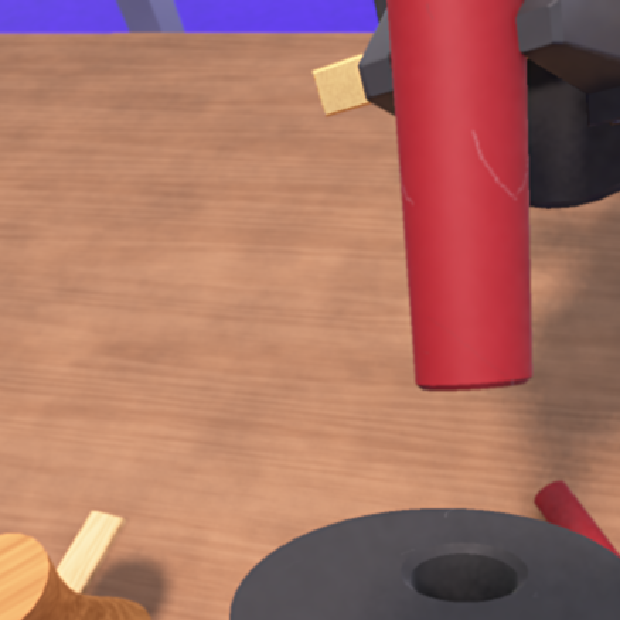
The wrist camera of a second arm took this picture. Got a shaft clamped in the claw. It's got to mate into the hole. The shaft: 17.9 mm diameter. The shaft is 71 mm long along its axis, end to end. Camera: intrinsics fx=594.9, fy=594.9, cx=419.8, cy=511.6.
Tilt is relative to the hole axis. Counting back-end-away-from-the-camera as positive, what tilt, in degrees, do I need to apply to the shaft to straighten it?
-6 degrees
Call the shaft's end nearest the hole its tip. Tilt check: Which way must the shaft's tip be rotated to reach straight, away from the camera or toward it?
The tip must be rotated 6° away from the camera.
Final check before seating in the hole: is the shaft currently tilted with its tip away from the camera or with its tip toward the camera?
It is tilted with its tip 6° toward the camera.
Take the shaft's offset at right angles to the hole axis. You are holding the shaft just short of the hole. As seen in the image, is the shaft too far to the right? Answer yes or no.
Yes
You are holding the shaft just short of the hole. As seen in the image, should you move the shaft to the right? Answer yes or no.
No
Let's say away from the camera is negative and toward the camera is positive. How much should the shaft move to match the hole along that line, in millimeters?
+2.5 mm
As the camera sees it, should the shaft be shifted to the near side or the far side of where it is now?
the near side
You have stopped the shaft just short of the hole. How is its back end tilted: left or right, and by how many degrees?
Left, 3°
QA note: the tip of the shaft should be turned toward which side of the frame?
Left
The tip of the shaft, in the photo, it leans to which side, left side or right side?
right
